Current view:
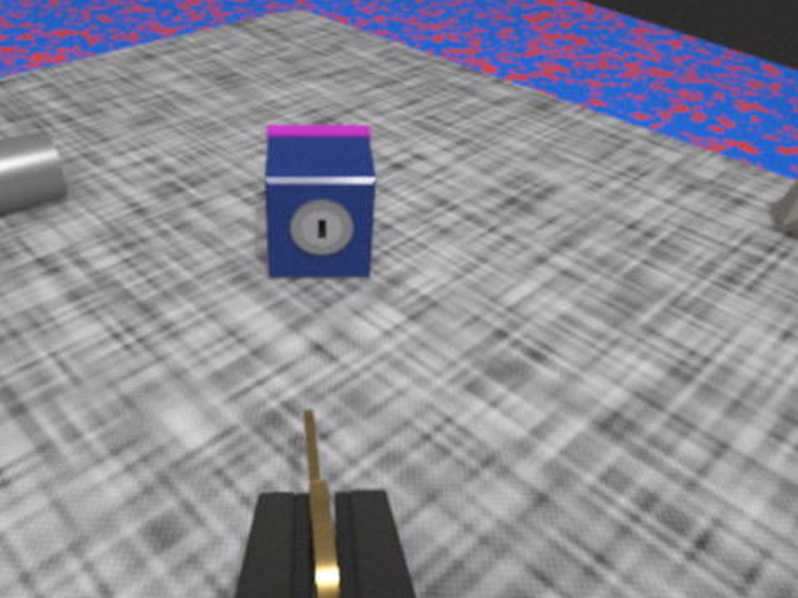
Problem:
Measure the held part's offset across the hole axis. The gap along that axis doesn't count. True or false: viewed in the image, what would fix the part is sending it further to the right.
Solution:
True
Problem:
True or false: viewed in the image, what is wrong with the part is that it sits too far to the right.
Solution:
False
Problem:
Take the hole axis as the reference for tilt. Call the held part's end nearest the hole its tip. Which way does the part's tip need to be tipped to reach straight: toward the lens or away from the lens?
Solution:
Toward the lens, by 5°.
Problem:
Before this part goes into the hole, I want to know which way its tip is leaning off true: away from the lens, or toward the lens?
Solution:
Away from the lens
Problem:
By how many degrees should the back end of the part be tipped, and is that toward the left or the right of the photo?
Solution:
4°, toward the left.
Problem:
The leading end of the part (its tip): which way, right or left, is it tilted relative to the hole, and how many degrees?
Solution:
Left, 4°
